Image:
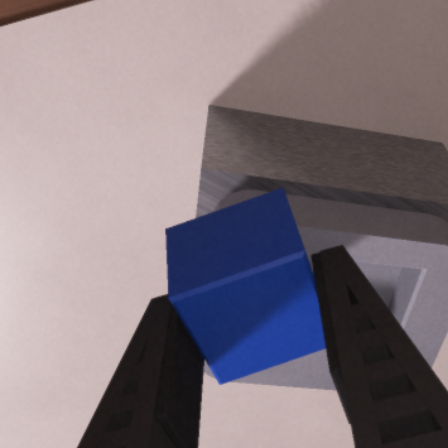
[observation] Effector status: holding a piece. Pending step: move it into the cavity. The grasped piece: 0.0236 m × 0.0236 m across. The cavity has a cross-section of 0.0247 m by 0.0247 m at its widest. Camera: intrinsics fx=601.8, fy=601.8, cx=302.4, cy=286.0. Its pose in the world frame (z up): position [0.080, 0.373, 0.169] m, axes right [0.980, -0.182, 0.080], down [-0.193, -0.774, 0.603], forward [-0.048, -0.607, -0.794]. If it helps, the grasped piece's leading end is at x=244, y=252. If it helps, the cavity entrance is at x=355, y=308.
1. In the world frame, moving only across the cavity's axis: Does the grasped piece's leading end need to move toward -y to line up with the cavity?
yes
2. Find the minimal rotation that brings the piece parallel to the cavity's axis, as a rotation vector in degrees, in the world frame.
[-3, -6, 0]
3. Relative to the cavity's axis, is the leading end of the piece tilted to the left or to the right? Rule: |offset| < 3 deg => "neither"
left
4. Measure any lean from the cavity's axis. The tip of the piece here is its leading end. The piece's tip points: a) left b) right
a
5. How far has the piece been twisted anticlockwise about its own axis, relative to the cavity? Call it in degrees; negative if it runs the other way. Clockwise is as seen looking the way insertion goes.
27
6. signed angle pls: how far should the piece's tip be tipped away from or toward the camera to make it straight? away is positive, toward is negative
+3°
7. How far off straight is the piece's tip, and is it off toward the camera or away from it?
3°, toward the camera
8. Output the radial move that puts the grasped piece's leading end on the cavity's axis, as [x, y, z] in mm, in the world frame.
[20.3, -23.3, 0.0]
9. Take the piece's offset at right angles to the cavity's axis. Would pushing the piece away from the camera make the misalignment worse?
No
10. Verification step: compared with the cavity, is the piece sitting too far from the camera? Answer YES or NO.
NO
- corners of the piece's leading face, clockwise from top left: x=170, y=228, x=280, y=189, x=310, y=274, x=212, y=308
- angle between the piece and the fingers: 7 deg
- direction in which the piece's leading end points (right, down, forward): [-0.20, -0.62, 0.76]
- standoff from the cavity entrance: 3.8 mm
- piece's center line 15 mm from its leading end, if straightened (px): x=244, y=298
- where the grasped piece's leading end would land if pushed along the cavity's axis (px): x=244, y=242
